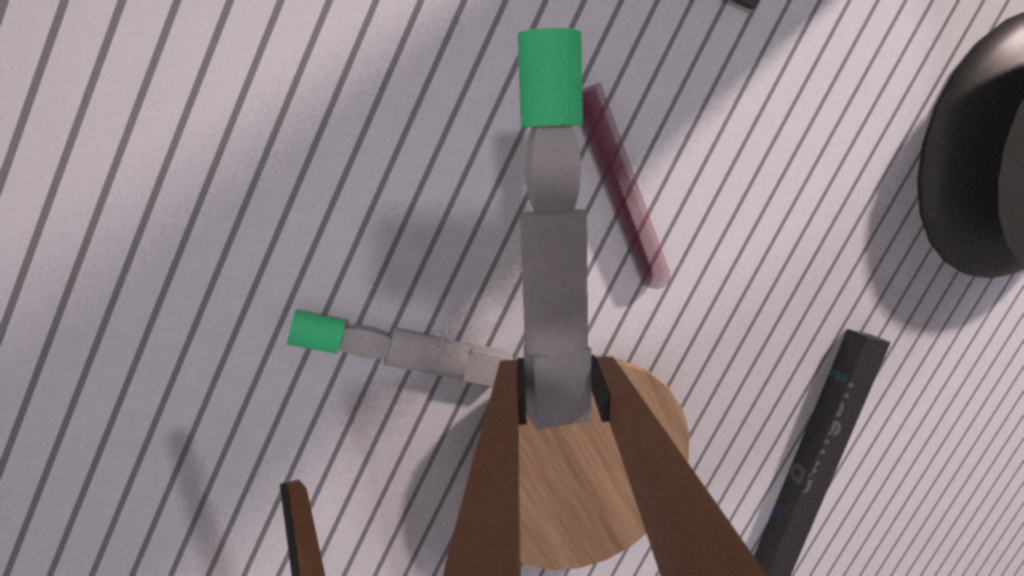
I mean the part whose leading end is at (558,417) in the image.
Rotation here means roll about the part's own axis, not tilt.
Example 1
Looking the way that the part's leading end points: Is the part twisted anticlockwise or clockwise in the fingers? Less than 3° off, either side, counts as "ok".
anticlockwise
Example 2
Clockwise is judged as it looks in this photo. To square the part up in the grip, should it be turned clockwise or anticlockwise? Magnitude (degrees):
clockwise, 16°
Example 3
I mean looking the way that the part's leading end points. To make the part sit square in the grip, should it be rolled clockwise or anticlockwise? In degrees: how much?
clockwise, 16°
